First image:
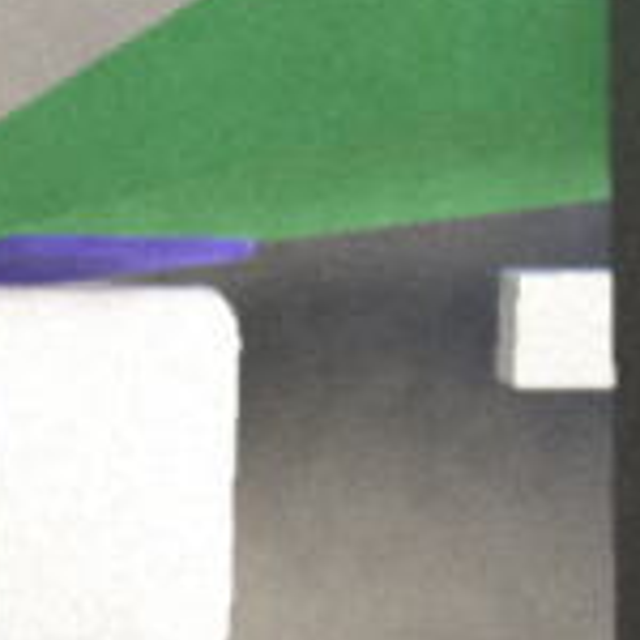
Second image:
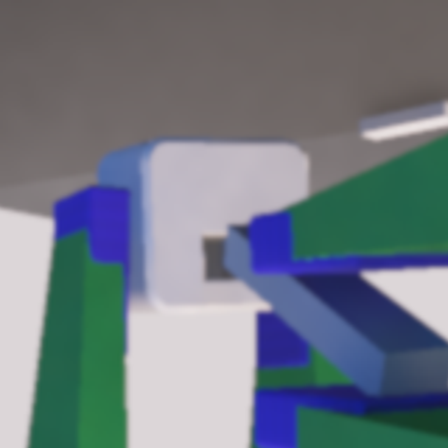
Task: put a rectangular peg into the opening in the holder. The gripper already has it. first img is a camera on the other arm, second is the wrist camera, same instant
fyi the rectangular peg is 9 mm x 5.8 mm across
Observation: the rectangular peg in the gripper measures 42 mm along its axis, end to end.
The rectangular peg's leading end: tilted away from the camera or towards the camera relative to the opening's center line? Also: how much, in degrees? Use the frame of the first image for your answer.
Away, 22 deg
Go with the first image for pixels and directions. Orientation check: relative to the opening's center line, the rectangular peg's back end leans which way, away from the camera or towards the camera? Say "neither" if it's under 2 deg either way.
Towards
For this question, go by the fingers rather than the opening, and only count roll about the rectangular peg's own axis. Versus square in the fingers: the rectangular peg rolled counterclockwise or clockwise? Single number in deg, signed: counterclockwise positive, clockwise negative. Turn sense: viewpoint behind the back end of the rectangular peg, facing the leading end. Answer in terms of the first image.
3
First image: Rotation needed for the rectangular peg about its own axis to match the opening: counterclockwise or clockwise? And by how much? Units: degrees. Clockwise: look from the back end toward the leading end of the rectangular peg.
Clockwise, 3 deg
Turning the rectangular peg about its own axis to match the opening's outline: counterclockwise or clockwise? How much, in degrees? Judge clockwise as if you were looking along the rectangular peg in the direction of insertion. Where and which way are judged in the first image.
Clockwise, 3 deg
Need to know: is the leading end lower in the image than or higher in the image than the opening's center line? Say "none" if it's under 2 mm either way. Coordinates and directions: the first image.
Higher
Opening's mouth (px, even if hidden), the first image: [182, 475]
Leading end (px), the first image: [508, 328]
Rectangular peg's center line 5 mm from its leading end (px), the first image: [569, 328]
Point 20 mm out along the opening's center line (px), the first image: [399, 469]
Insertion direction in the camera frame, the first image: [-0.94, 0.02, -0.35]
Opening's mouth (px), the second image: [234, 257]
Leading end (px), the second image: [256, 243]
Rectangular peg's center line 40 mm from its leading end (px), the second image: [408, 367]
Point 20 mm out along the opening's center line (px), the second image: [295, 251]
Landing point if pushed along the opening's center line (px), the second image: [167, 252]
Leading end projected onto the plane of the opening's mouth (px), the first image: [181, 328]
